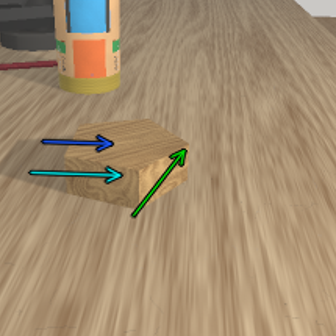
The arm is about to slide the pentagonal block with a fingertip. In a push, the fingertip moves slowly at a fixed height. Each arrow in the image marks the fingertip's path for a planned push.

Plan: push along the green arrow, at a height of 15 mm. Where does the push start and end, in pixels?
From [133, 215] to [184, 150]

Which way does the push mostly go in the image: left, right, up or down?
up

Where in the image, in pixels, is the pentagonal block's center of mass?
[124, 159]

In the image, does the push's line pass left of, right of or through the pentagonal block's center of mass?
Right of it

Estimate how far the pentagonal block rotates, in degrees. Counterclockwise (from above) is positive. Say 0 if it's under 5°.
54
